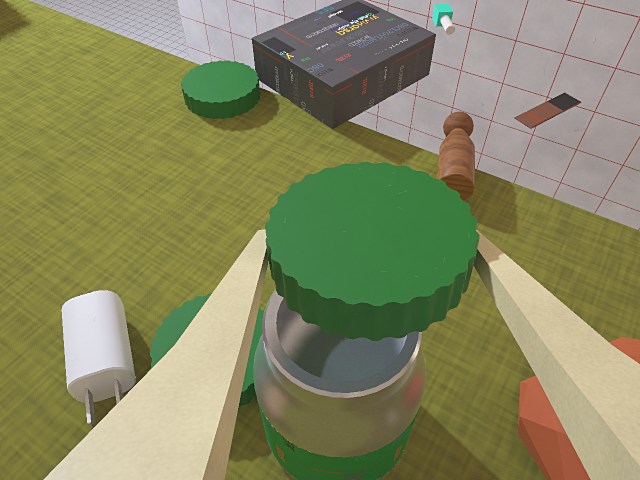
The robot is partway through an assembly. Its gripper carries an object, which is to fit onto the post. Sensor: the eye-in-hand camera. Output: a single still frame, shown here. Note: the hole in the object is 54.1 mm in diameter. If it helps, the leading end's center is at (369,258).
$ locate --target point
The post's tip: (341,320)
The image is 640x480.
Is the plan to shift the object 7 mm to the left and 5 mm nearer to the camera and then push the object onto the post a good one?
Not yet. Tilt the object's upper end 3° to the right and 5° nearer to the camera, pivoting on its leading end. Then make that move, and guide it straight on.
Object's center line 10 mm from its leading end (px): (370,234)
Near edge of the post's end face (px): (334,392)
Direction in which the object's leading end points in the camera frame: [0.04, 0.71, 0.70]
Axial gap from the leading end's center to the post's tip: 27 mm
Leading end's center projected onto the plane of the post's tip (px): (363,308)
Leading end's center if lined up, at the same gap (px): (344,270)
